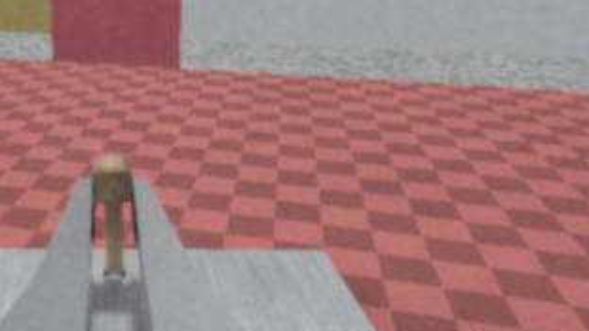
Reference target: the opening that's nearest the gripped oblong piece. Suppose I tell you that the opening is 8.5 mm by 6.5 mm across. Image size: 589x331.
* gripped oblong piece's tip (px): [114, 268]
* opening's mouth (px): [114, 272]
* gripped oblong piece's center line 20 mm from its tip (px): [113, 208]
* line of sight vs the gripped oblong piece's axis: 59°
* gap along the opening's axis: 2.0 mm
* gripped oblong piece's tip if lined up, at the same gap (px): [114, 266]
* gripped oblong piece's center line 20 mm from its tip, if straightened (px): [114, 208]
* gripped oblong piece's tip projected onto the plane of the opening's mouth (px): [114, 274]
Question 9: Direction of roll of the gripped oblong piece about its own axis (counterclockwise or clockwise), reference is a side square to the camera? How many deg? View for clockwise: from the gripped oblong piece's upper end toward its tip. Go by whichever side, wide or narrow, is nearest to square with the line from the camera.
Can't tell exactly from this view: somewhere between 13° clockwise and 21° counterclockwise. A closer look or another angle would help.
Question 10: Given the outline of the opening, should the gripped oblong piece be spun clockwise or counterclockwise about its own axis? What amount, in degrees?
Unclear from this view: probably between 29° clockwise and 5° counterclockwise. I'd look again from closer, or from another side.
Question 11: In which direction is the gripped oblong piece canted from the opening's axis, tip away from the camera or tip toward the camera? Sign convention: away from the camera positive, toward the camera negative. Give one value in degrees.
0
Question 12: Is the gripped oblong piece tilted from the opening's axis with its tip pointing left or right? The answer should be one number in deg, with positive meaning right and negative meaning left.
1
